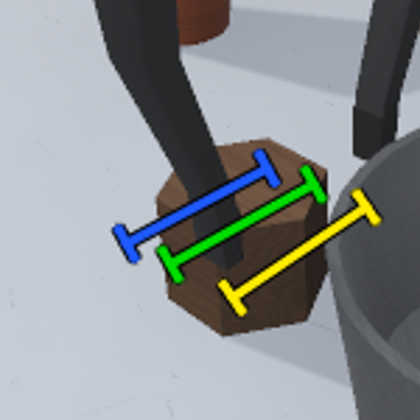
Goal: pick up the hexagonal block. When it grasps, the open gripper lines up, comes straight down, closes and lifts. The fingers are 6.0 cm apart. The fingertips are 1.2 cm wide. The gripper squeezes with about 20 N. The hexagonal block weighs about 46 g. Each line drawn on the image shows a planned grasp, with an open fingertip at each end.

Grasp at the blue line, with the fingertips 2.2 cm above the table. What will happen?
A finger catches its edge, and pushes it aside.
